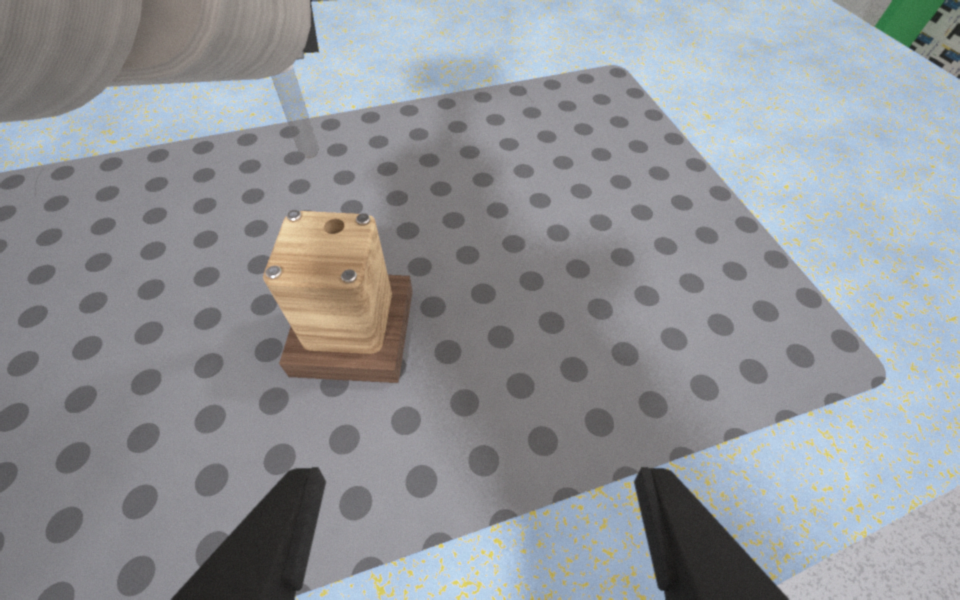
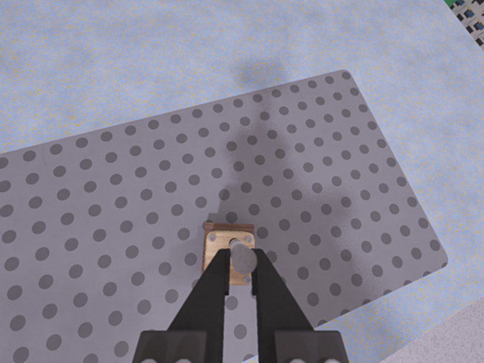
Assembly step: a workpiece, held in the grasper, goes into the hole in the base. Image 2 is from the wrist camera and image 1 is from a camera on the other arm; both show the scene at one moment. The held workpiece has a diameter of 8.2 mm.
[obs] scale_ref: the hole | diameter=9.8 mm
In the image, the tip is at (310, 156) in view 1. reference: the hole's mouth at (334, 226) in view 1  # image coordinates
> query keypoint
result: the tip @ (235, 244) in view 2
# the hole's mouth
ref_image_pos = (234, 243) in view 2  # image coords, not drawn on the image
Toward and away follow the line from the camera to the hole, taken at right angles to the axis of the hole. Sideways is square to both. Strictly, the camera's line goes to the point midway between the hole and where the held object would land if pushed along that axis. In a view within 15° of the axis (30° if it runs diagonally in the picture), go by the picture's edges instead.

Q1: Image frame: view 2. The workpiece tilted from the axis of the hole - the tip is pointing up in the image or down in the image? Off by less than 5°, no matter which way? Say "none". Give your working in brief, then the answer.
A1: Tip at (235, 244)
50 mm back along its center line: (239, 252)
If it were straight, that would be at (241, 255)
The difference has a component of 3.2 px up in the image
At about 2.35 px/mm, that's 3.2 / 2.35 = 1.4 mm
Its tail end leans asin(1.4 / 50) = 2° that way, so its tip points down in the image
=> none
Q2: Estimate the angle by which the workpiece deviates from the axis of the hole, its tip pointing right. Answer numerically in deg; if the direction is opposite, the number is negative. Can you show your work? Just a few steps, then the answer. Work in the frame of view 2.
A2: Tip at (235, 244)
50 mm back along its center line: (239, 252)
If it were straight, that would be at (241, 255)
The difference has a component of 1.7 px left
At about 2.22 px/mm, that's 1.7 / 2.22 = 0.8 mm
Its tail end leans asin(0.8 / 50) = 1° that way, so its tip points right
=> 1
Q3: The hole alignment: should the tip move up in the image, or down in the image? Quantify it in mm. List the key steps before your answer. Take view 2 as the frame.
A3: Tip at (235, 244), hole at (234, 243)
Gap along the axis ≈ 39.3 mm
Pushed straight in, it lands at (233, 240)
Its miss has a component of 3.1 px up in the image
Scale that way ≈ 1.14 px/mm
Offset = 3.1 / 1.14 = 2.7 mm
=> down, 2.7 mm
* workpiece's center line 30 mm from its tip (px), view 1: (287, 87)
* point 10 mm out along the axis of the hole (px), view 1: (329, 211)
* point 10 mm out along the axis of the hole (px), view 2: (234, 244)
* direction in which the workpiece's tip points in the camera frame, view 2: [-0.06, 0.25, 0.97]
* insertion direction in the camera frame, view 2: [-0.08, 0.22, 0.97]
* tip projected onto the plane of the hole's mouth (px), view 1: (333, 222)
